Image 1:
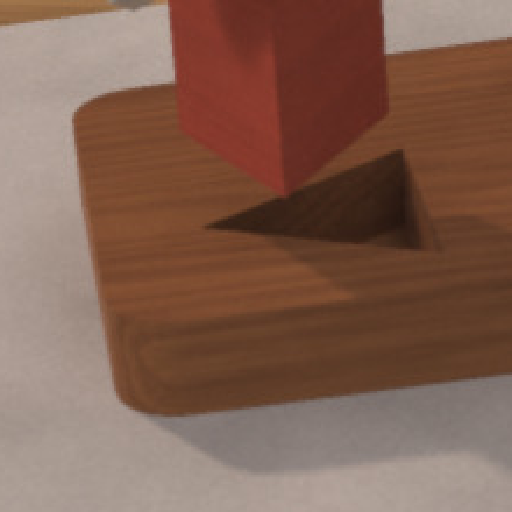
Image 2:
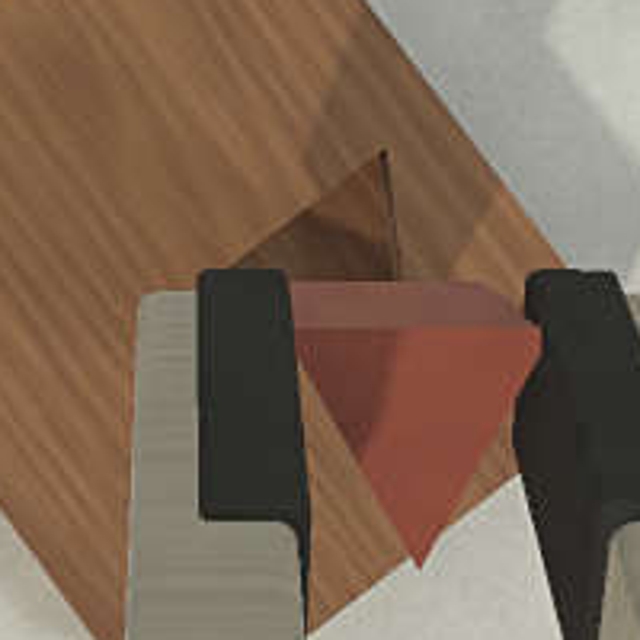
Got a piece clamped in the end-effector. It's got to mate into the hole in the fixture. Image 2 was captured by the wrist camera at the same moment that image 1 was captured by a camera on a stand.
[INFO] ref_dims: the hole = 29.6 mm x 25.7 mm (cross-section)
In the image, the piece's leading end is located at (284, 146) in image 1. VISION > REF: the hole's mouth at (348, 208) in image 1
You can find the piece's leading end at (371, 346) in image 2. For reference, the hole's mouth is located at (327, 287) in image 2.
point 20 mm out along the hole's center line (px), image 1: (337, 45)
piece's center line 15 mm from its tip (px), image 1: (274, 22)
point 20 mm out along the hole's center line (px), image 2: (343, 308)
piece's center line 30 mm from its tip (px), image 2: (405, 391)
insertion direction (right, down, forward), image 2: [-0.01, 0.08, 1.00]
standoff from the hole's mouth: 8.6 mm
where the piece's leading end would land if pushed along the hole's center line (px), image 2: (363, 336)
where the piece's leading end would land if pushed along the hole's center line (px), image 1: (289, 216)

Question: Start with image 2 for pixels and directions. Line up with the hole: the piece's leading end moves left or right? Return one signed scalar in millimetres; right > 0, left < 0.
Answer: -4.0

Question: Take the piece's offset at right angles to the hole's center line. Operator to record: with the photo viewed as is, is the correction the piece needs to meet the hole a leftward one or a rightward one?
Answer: Leftward

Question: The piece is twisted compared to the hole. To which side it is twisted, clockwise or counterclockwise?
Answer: Clockwise

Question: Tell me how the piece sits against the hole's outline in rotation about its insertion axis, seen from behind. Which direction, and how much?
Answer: Clockwise, 37 degrees

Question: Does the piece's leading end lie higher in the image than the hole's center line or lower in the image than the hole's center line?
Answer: lower

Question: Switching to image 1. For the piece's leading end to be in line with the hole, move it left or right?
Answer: right

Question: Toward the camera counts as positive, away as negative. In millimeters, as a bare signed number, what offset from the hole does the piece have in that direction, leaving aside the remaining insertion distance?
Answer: 0.7
